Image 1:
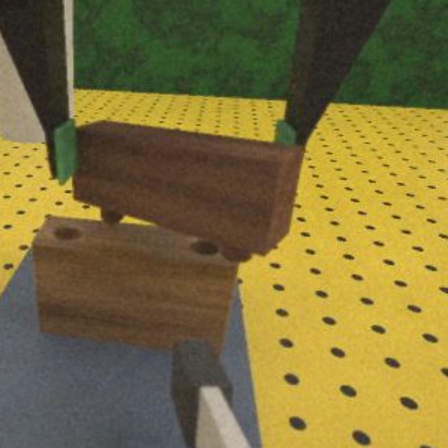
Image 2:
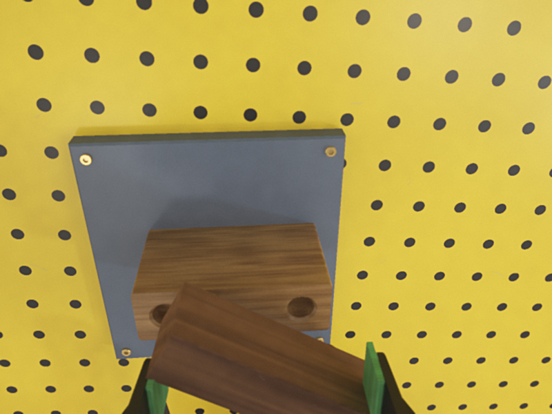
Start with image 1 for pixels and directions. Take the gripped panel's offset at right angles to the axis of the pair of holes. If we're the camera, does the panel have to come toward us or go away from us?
away from us
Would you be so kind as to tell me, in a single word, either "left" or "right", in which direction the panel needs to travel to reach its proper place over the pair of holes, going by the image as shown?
left
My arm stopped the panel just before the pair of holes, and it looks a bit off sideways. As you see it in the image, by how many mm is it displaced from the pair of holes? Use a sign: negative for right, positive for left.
-10.6 mm
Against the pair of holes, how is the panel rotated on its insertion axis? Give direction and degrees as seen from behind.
Clockwise 30°
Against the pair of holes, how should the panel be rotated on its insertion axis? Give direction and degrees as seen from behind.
Anticlockwise 30°
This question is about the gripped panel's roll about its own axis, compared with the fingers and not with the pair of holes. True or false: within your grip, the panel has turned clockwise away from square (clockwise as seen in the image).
True
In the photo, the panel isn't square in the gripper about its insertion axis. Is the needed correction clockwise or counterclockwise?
Counterclockwise
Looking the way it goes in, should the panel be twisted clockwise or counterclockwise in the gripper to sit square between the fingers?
It should be twisted counterclockwise in the gripper.
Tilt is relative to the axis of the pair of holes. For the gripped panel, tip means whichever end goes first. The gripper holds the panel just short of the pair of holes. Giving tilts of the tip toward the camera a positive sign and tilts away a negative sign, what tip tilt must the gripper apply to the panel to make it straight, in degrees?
-4°
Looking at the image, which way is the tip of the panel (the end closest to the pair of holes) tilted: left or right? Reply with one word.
right
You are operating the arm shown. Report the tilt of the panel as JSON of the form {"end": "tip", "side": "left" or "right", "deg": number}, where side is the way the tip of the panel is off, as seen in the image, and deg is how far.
{"end": "tip", "side": "right", "deg": 3}
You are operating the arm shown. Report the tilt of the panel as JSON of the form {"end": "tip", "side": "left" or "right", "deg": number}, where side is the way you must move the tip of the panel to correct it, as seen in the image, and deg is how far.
{"end": "tip", "side": "left", "deg": 3}
